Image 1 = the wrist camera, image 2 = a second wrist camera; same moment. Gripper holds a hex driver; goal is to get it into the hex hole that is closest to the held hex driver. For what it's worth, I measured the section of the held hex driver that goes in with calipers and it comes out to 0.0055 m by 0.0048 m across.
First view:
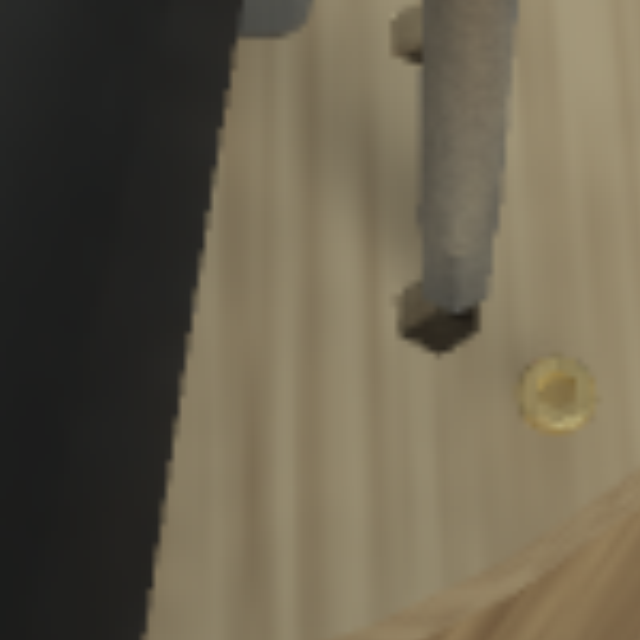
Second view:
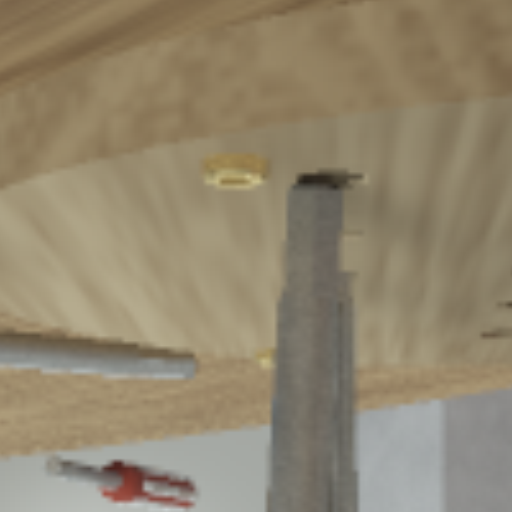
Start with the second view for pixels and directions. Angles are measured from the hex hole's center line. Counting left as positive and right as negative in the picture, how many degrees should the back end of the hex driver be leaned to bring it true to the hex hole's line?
-3°
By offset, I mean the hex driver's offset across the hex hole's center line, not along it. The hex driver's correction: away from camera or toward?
Toward the camera.
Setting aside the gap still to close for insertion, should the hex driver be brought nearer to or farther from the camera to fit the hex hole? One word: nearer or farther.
nearer
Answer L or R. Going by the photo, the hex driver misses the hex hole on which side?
L
